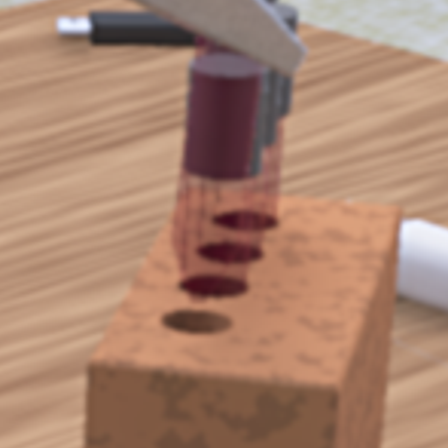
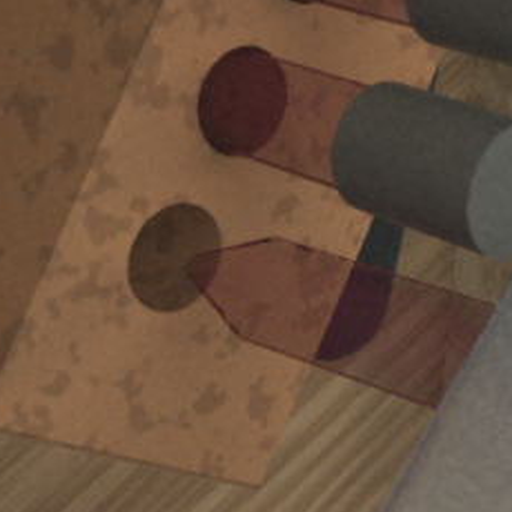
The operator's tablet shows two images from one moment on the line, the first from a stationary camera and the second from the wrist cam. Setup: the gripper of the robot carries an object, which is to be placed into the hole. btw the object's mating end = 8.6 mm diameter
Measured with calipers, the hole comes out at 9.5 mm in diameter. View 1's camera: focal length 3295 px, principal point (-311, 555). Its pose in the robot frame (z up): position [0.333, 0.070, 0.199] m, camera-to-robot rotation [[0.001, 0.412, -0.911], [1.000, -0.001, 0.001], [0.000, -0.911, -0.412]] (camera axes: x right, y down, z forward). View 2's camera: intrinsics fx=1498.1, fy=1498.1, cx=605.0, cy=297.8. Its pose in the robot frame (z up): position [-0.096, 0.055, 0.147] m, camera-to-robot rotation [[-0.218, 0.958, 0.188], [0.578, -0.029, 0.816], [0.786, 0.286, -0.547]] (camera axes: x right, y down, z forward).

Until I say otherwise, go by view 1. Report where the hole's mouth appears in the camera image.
(196, 321)
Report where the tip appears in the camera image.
(197, 301)
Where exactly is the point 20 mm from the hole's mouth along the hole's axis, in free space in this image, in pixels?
(206, 172)
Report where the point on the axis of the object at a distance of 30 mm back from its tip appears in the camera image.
(227, 73)
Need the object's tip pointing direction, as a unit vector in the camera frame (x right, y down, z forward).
[-0.07, 0.92, 0.37]
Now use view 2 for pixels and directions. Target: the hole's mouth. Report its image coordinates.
(176, 258)
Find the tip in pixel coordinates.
(196, 266)
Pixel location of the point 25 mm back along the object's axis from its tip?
(434, 347)
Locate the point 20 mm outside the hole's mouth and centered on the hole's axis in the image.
(343, 330)
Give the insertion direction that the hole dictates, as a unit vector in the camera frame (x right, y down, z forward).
[-0.79, -0.29, 0.55]
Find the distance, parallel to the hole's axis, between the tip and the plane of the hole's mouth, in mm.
2.7 mm
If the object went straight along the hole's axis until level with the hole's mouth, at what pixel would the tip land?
(175, 257)
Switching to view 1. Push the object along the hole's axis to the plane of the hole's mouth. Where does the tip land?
(196, 321)
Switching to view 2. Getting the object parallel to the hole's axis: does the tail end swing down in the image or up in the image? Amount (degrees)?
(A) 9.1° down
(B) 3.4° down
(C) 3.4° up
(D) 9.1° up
B
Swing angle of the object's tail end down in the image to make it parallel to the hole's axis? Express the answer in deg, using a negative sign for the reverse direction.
+3.4
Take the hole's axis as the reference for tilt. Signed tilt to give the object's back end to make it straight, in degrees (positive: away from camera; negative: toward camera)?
-3.0°
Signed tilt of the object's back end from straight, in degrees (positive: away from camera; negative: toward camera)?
+3.0°
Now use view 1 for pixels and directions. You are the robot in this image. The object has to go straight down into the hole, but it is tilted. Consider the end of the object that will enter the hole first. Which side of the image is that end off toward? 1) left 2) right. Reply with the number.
1
